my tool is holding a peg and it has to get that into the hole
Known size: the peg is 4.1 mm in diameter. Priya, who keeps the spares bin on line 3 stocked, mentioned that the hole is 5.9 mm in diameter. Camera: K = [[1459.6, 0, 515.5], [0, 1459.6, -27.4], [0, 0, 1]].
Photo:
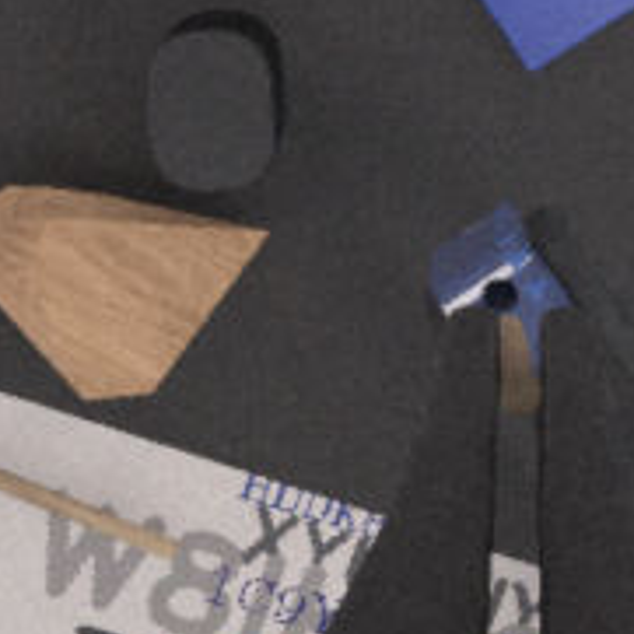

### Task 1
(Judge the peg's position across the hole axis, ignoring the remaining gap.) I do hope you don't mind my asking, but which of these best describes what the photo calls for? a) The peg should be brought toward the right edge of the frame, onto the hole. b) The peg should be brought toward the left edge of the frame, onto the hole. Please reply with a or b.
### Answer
b
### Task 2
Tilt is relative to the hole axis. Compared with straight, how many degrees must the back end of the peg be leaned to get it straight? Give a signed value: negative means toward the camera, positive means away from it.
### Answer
+11.7°
